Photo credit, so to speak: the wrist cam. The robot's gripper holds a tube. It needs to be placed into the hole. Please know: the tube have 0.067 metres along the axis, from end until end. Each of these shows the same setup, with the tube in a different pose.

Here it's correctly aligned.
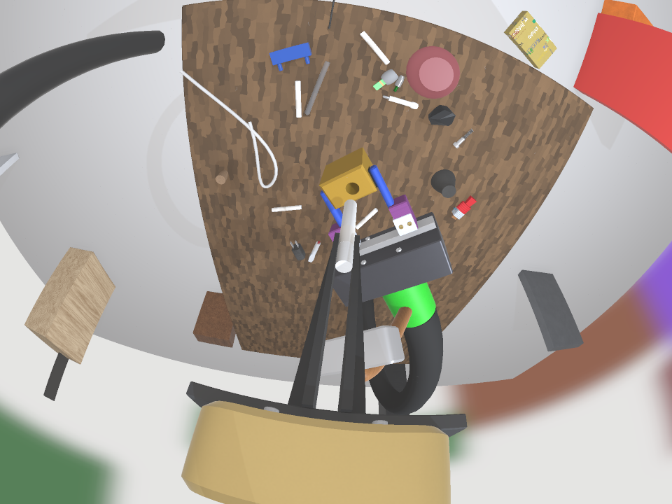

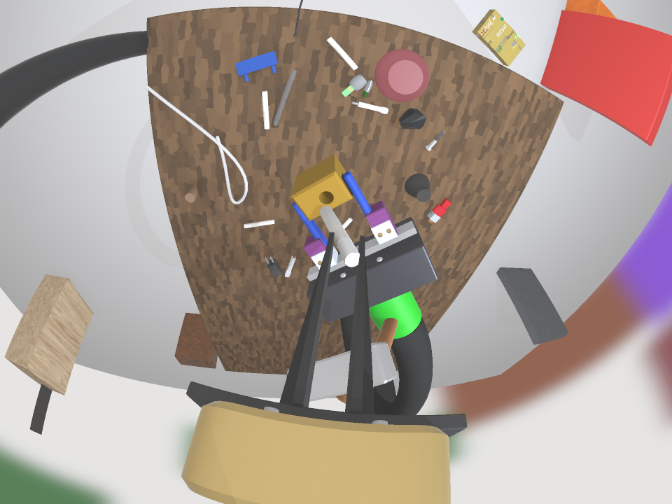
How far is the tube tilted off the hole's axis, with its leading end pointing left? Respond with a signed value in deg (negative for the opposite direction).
14
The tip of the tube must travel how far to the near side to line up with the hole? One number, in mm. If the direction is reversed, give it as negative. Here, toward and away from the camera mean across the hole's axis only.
5.7
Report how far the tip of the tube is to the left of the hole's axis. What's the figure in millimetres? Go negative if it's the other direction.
0.1
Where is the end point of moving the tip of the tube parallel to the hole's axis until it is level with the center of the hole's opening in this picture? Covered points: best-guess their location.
(325, 204)
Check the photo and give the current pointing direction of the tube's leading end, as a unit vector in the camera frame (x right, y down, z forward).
[-0.26, -0.52, 0.81]

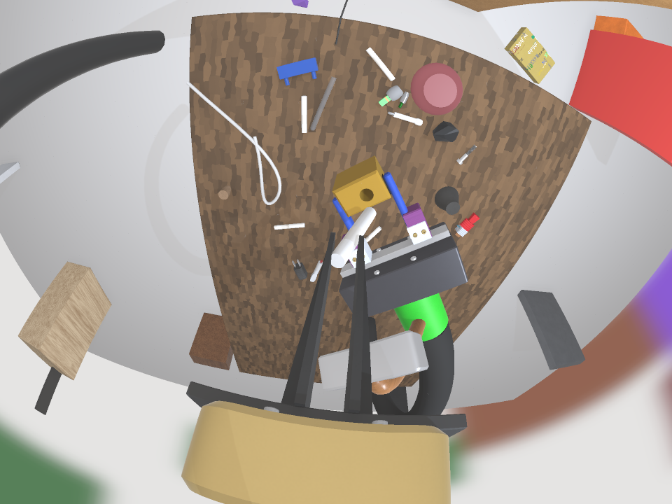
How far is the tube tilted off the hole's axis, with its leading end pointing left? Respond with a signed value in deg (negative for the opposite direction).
-17
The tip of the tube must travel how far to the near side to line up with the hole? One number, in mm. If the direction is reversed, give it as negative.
5.0
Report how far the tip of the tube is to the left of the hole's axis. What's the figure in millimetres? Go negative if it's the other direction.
-2.7
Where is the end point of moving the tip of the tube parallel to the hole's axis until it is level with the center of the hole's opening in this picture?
(370, 200)
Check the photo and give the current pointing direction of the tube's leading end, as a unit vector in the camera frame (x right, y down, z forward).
[0.38, -0.51, 0.77]

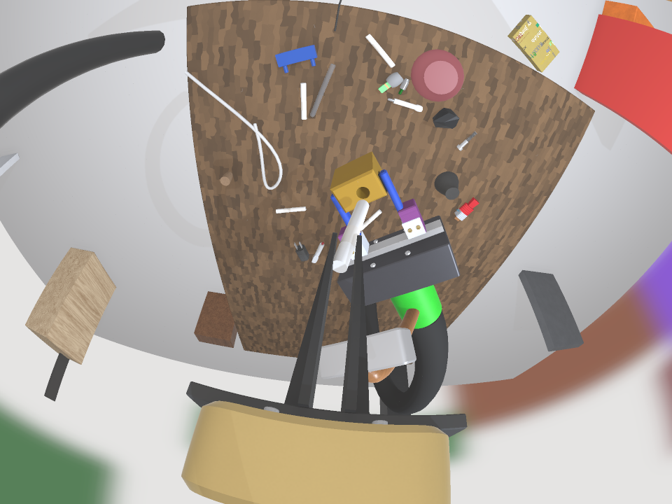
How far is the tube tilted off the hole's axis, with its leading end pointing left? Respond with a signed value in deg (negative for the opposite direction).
-10
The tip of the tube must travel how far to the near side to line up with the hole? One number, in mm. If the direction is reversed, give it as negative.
-5.1
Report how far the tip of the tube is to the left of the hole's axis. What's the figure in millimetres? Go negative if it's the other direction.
-0.4
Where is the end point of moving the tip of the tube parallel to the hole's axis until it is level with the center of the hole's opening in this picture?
(363, 187)
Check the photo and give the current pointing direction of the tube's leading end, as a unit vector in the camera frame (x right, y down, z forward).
[0.27, -0.64, 0.72]

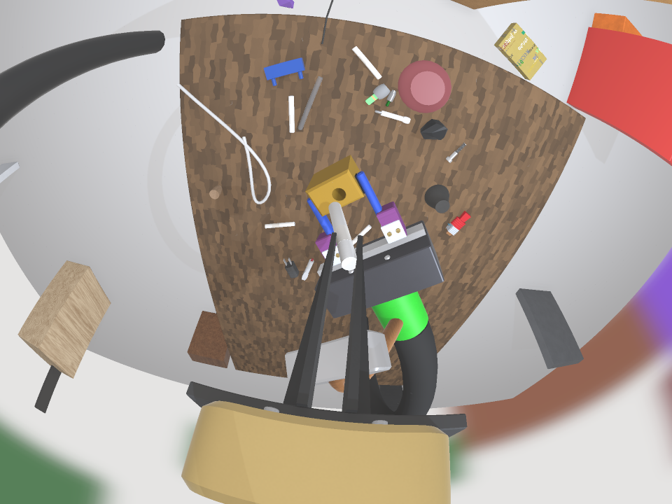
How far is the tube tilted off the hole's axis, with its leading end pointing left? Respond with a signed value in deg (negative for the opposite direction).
13
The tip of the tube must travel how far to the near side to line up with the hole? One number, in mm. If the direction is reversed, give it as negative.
1.4
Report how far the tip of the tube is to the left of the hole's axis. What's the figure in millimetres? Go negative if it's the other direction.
1.1
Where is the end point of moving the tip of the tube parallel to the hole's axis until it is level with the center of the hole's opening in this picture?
(337, 195)
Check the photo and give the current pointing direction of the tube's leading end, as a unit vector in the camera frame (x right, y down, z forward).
[-0.13, -0.60, 0.79]
